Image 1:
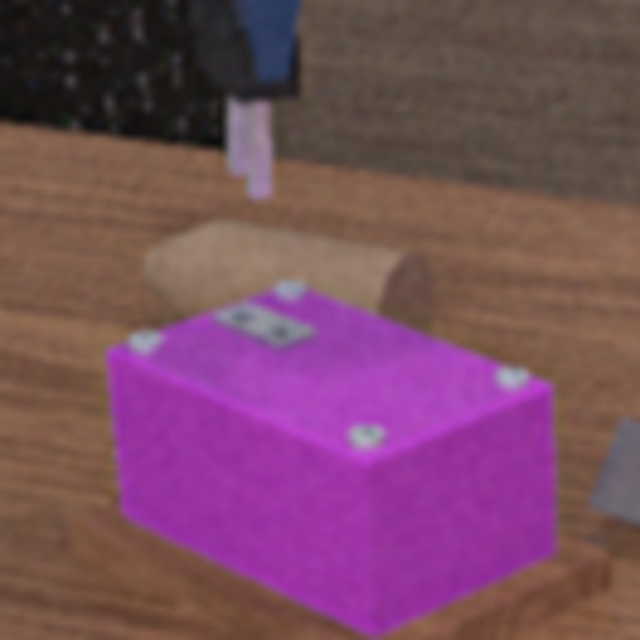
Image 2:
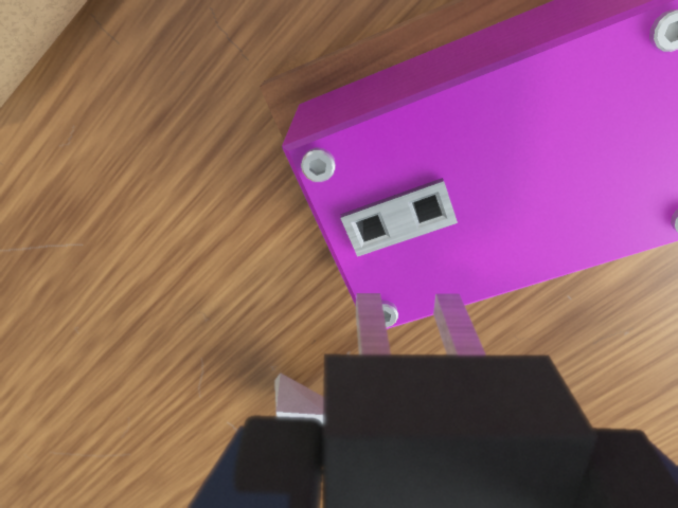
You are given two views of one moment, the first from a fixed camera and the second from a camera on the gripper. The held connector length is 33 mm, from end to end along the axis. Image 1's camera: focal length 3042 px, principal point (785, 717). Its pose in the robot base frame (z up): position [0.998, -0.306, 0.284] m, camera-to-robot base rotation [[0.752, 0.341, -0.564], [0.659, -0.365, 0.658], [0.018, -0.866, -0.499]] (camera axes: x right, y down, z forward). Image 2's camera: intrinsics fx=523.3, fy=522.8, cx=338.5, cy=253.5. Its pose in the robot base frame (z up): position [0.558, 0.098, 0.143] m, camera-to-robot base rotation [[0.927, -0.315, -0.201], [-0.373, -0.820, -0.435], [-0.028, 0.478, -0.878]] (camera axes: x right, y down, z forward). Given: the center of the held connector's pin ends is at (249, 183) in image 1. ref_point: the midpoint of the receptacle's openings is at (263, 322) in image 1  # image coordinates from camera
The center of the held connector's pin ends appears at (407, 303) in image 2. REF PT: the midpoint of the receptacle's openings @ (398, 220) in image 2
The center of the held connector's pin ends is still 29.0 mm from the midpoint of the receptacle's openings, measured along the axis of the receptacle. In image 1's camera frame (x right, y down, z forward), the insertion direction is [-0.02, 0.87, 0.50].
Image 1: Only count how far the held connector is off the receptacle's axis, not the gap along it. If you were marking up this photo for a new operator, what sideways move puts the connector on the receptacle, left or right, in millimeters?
Right, 0.7 mm

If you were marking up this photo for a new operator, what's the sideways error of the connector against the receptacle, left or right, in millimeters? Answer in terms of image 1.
Left, 0.7 mm

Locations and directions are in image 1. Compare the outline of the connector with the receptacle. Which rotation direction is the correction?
Counterclockwise

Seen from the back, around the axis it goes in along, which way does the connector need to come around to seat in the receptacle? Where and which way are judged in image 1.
Counterclockwise

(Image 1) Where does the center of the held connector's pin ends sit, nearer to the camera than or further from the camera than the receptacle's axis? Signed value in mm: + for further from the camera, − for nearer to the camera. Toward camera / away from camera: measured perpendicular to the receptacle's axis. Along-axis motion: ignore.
0.7

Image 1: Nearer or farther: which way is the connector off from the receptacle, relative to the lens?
Farther

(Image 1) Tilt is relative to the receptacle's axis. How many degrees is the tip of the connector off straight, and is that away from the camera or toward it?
2°, away from the camera

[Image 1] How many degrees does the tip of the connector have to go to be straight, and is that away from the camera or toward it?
2°, toward the camera
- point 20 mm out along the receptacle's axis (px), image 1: (257, 227)
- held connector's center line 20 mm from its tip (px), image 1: (248, 84)
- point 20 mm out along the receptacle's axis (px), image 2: (407, 270)
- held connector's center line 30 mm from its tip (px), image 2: (446, 460)
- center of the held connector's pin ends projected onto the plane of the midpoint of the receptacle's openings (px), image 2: (394, 222)
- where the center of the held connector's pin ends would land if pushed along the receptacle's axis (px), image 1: (260, 321)
